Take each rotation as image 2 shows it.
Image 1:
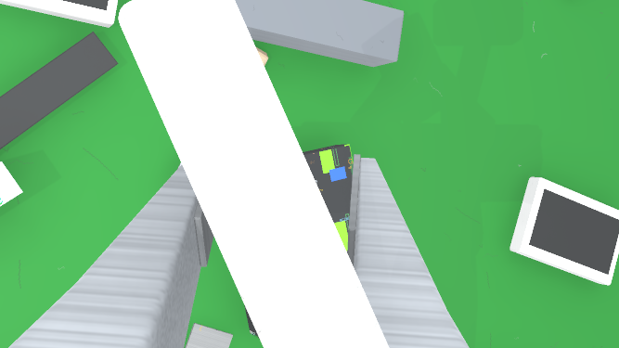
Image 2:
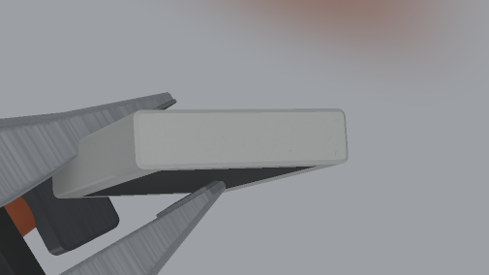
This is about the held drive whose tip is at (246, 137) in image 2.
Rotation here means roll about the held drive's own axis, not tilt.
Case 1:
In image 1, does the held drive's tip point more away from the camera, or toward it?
Away
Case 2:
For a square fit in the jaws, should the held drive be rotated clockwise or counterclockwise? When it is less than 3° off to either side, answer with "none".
Counterclockwise
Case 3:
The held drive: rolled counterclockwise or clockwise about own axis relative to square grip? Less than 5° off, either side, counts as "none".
Clockwise
